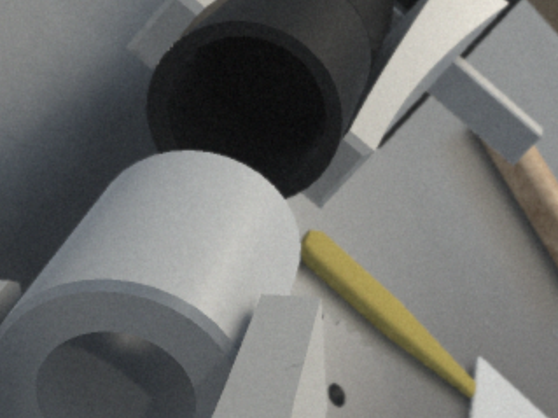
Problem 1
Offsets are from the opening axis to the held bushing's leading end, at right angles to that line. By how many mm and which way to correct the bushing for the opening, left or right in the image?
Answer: 3.7 mm left

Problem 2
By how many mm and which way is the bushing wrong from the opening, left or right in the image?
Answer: 3.7 mm right

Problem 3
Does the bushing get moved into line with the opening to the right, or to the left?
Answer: left

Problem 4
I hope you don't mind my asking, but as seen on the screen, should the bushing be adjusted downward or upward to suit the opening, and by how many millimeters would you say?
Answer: Upward, 1.2 mm

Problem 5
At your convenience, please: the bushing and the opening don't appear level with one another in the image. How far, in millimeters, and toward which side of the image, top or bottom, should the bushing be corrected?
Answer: Toward the top, 1.2 mm

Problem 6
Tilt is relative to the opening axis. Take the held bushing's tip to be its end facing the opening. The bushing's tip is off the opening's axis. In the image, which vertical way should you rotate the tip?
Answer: Down

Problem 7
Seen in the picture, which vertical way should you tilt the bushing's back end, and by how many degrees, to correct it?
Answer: Up, 3.8°

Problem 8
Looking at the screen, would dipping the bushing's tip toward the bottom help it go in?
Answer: Yes
